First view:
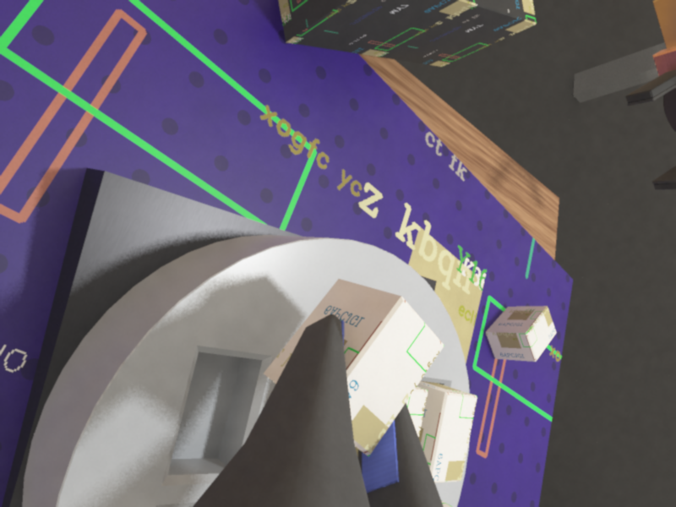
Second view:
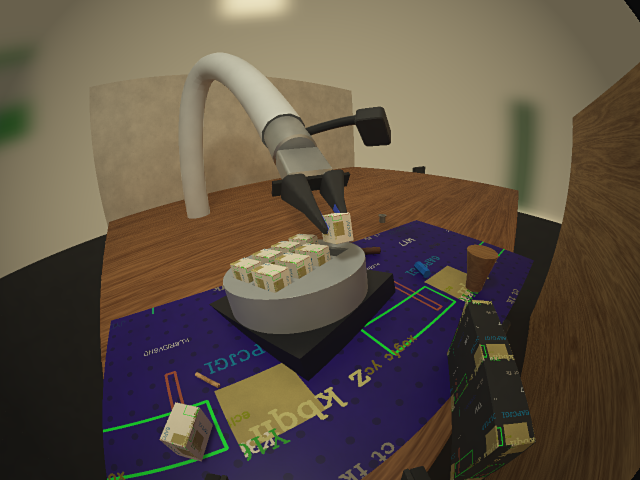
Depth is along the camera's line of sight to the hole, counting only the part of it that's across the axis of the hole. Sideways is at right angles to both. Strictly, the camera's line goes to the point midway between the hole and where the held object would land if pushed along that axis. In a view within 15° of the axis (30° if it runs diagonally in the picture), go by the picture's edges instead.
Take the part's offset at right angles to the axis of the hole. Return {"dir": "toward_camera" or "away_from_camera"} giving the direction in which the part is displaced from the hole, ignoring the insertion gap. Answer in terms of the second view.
{"dir": "toward_camera"}

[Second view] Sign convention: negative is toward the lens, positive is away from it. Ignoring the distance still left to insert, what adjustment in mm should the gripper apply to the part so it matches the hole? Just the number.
29.0

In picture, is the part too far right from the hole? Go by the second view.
Yes

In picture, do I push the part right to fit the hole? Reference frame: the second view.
No

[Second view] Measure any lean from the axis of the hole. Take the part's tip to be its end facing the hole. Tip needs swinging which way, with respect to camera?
Away from the camera.

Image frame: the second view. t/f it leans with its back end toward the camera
false
